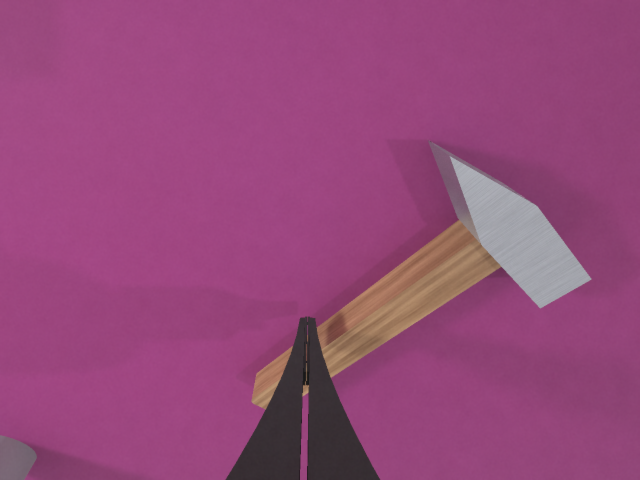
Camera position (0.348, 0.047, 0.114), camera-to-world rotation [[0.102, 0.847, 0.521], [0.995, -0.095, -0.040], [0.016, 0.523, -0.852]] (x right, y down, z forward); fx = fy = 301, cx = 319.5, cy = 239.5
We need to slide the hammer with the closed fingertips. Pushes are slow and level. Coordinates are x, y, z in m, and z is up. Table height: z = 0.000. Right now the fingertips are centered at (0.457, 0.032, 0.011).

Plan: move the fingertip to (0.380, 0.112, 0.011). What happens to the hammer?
It slides, and turns clockwise by about 30° (seen from above).
